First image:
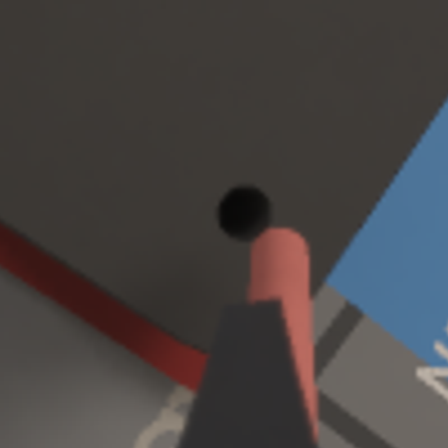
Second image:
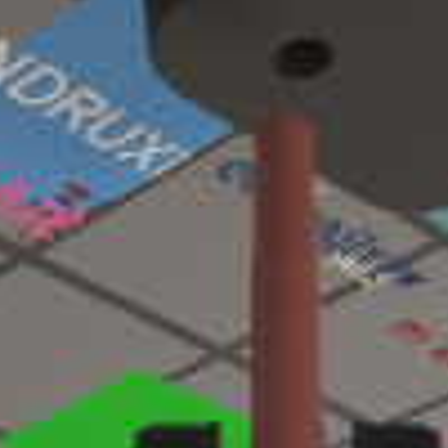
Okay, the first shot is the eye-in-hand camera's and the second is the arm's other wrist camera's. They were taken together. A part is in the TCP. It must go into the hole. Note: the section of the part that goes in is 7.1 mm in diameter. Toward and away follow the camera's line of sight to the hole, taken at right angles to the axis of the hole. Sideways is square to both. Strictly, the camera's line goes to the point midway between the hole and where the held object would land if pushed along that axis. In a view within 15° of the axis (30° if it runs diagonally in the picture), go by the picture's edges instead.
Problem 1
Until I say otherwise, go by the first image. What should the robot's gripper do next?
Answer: Swing the part's tail end 17 deg up in the image and 12 deg away from the camera, pivoting on its tip. Shift the part 2.8 mm up in the image and 2.6 mm toward the camera. Then slide it straight in.
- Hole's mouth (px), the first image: [244, 213]
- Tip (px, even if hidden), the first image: [279, 253]
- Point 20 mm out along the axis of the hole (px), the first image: [293, 234]
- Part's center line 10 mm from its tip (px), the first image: [279, 280]
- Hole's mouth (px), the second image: [303, 59]
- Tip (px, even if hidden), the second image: [283, 137]
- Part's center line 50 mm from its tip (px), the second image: [286, 428]
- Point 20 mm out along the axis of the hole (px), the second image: [324, 193]
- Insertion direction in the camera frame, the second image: [-0.11, -0.88, 0.46]
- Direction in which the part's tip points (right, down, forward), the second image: [0.00, -0.68, 0.73]
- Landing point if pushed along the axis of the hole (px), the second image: [272, 63]
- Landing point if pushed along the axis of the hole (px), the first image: [253, 240]

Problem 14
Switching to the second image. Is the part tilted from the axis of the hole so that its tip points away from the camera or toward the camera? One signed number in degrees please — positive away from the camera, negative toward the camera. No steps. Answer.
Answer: 20

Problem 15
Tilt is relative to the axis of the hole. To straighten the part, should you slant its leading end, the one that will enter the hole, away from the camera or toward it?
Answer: toward
